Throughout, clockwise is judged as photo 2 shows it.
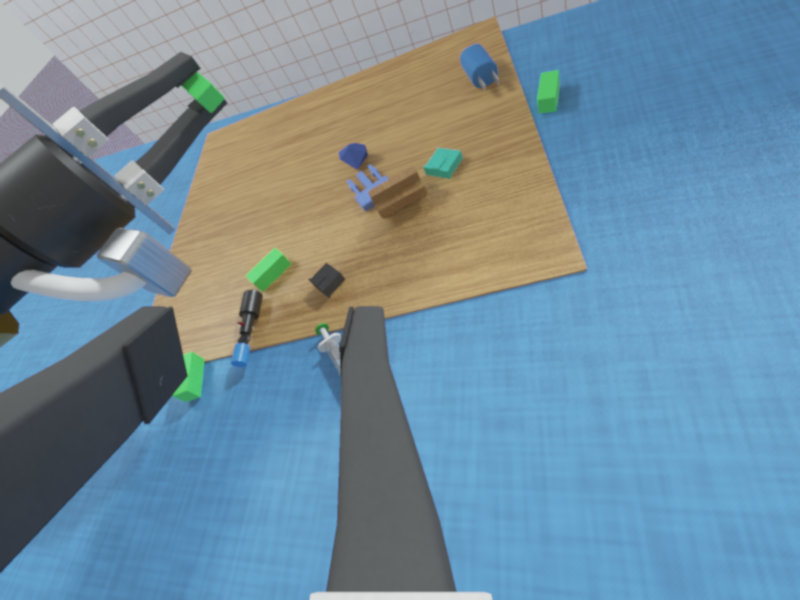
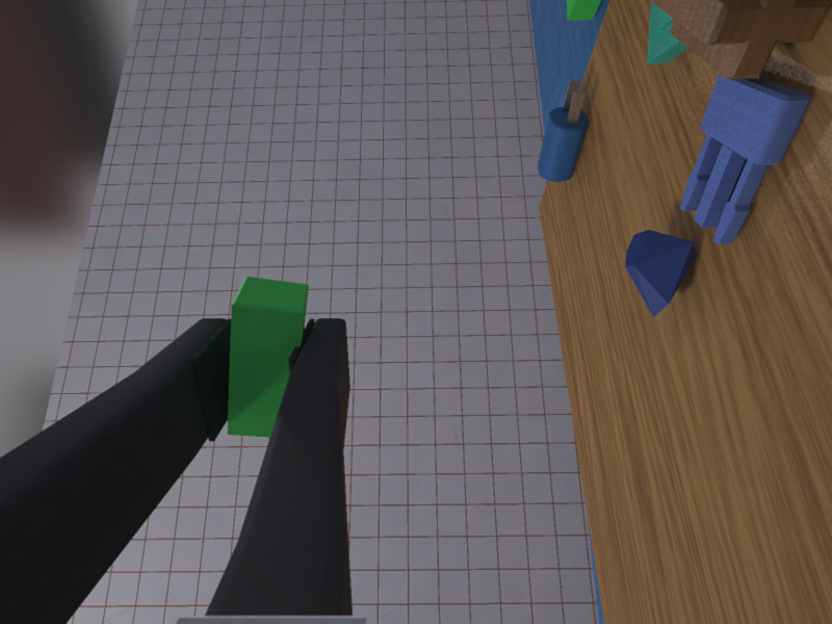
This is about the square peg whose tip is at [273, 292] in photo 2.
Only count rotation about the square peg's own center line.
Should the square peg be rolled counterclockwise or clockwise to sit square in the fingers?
Clockwise
